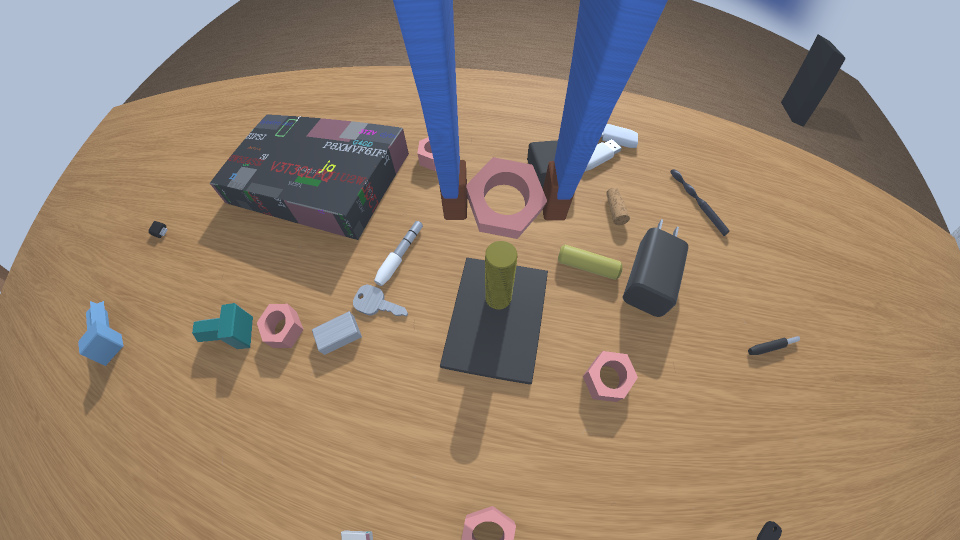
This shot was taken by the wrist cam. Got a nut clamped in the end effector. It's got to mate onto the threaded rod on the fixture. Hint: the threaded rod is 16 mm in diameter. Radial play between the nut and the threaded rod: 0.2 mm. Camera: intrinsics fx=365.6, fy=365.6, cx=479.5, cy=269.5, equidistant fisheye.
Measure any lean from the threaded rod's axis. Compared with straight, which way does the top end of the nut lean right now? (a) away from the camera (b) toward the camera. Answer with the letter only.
b
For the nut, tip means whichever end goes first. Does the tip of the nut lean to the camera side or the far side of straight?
It leans to the far side, by 21.3°.
